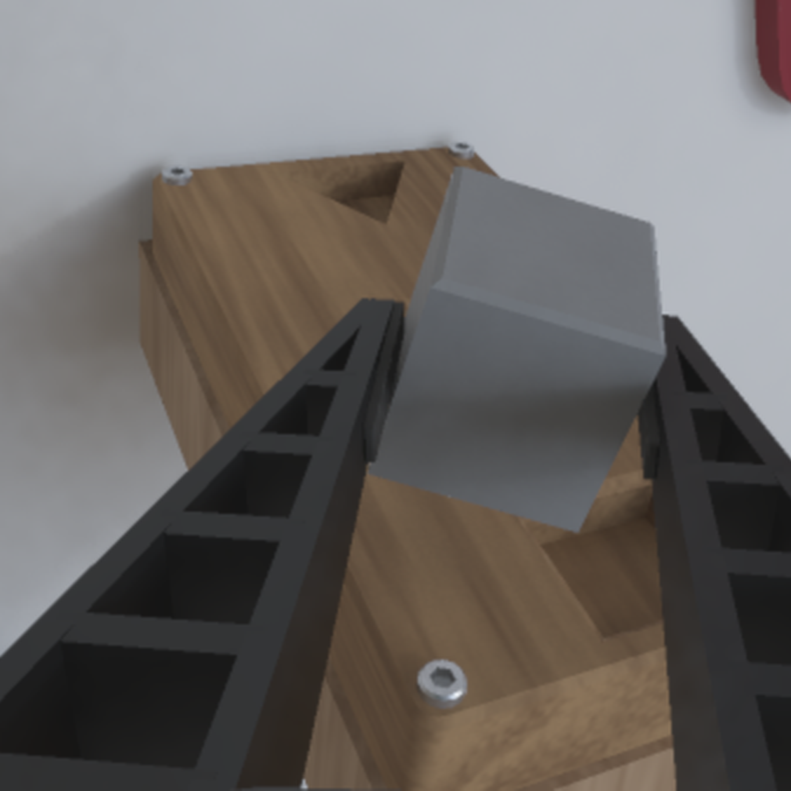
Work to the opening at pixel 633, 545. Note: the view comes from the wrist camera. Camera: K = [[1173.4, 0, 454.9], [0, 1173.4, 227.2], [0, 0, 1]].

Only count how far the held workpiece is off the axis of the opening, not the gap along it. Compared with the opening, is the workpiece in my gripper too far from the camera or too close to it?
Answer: It's too close to the camera.
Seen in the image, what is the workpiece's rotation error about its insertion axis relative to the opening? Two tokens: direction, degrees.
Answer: clockwise 30
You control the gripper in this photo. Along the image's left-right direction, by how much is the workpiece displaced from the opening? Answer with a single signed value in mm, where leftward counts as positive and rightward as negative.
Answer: +24 mm
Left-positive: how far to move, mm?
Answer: -24 mm
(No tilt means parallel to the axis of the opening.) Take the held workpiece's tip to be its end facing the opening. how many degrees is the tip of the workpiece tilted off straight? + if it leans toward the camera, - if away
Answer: -2°
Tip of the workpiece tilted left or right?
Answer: Left
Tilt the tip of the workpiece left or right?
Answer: Right
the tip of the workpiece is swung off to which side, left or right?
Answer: left
